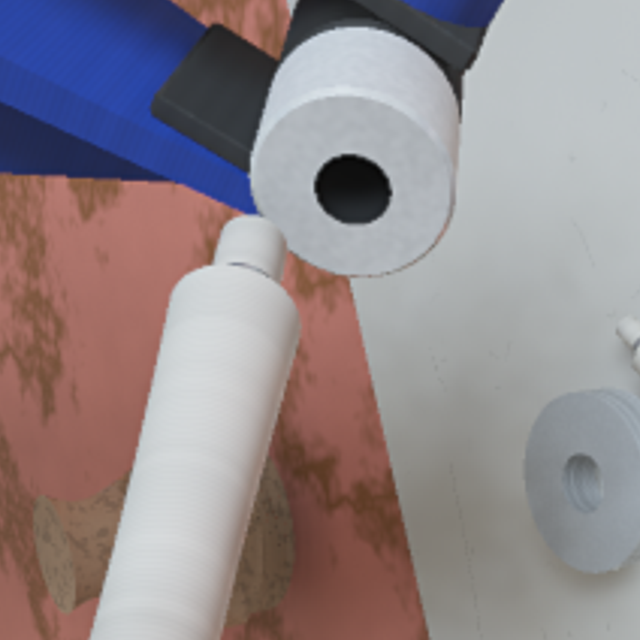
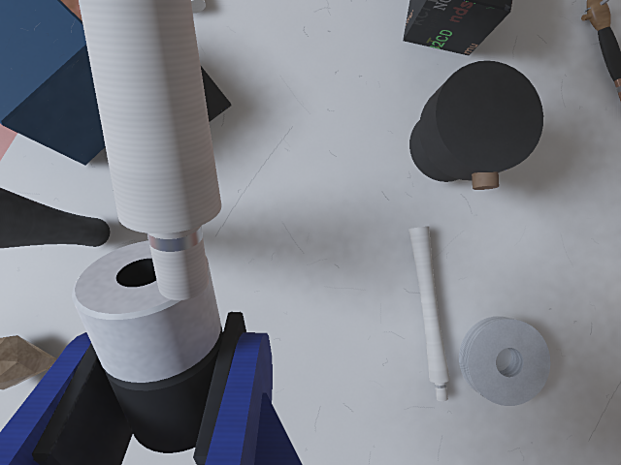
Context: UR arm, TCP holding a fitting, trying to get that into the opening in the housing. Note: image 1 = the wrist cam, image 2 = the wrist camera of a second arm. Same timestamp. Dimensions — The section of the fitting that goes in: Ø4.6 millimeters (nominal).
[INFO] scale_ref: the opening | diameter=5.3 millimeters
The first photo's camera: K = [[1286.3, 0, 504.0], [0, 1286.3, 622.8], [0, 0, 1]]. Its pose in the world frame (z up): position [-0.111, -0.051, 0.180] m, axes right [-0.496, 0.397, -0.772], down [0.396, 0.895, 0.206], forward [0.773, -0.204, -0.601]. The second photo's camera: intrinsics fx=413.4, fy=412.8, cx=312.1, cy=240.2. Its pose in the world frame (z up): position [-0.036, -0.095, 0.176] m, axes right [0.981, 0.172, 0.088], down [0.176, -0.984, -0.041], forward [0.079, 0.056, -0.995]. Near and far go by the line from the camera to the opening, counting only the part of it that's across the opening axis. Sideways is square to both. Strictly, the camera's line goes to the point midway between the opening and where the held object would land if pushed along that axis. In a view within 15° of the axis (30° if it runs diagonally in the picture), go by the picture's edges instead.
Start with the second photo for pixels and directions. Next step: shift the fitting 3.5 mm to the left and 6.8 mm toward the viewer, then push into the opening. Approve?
Not yet. That move goes the wrong way. Swing the fitting's back end 4° to the left, pivoting on its leading end. Shift the fitting 3.5 mm to the left and 6.8 mm away from the viewer. Then push it straight in.
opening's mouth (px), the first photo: x=353, y=190
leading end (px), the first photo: x=254, y=243
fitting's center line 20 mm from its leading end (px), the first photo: x=204, y=442
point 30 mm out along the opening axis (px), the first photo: x=303, y=482
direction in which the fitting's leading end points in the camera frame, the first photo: [0.03, -0.78, 0.63]
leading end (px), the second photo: x=184, y=285
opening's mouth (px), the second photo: x=142, y=271
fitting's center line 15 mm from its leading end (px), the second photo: x=158, y=133
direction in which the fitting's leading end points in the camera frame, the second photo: [-0.03, 0.85, 0.52]
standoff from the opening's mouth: 1.5 mm
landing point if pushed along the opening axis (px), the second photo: x=187, y=297
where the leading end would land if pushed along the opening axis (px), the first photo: x=257, y=231
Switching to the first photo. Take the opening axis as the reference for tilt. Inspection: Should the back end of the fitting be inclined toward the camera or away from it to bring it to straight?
The back end should be inclined 4° toward the camera.
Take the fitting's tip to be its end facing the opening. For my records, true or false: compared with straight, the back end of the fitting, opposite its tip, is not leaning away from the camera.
False
